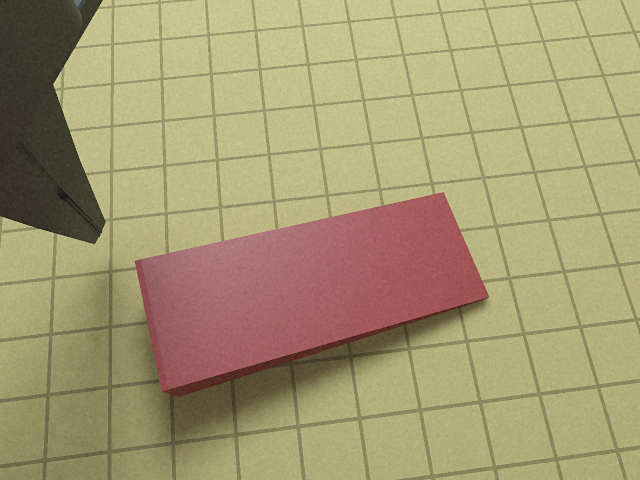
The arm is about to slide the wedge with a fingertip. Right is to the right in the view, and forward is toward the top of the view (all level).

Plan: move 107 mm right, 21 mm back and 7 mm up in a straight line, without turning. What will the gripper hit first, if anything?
The wedge
